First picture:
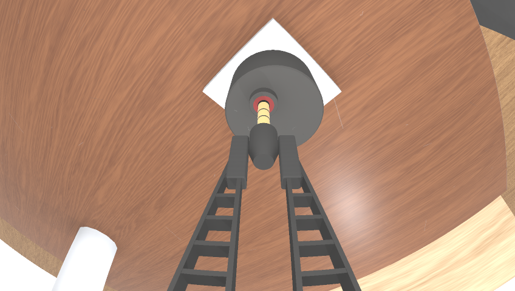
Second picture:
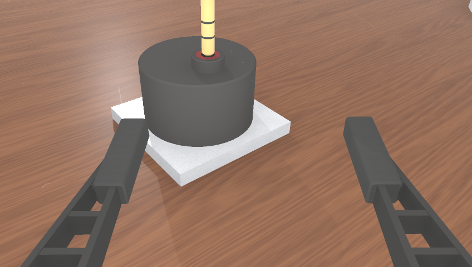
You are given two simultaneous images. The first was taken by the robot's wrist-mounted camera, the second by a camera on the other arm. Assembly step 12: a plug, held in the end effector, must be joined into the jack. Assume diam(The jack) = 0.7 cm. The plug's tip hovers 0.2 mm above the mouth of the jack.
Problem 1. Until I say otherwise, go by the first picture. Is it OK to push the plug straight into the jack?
Yes. It's lined up and straight, so guide it straight in.

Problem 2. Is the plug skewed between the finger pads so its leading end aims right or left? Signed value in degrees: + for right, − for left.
0
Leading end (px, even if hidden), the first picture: [263, 105]
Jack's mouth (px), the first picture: [263, 105]
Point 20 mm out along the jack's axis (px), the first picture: [263, 123]
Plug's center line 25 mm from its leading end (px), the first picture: [263, 129]
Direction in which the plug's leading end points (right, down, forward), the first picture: [0.02, -0.59, 0.81]
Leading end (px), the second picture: [208, 53]
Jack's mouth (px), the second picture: [207, 54]
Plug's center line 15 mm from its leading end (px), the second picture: [207, 24]
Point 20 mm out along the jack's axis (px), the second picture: [207, 14]
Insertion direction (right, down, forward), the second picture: [-0.03, 0.81, 0.58]
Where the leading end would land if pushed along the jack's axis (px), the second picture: [208, 54]
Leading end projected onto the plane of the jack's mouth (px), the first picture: [263, 105]
